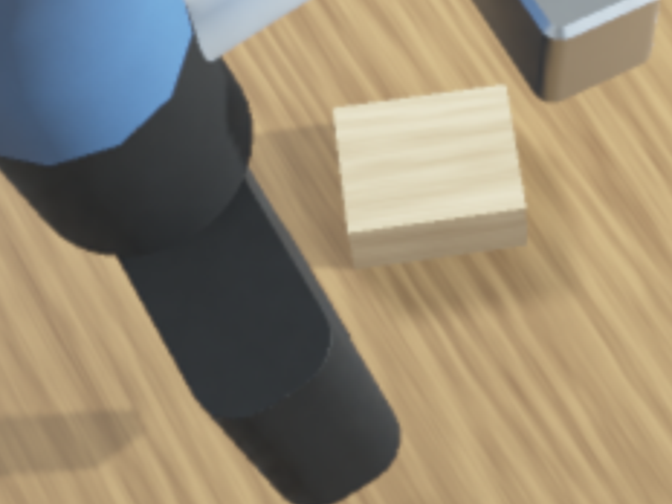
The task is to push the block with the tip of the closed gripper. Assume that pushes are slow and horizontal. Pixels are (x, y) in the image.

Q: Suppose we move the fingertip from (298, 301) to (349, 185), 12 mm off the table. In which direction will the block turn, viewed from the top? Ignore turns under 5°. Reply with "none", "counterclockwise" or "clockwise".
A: clockwise
